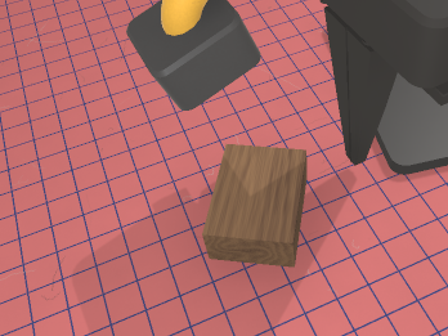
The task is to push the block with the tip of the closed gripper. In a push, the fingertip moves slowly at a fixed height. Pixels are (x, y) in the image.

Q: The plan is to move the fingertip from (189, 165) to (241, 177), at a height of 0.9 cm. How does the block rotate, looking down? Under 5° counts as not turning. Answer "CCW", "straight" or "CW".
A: CW

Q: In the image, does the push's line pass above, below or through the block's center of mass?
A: Above it

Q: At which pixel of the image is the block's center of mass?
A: (259, 203)

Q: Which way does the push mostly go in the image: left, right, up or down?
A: right
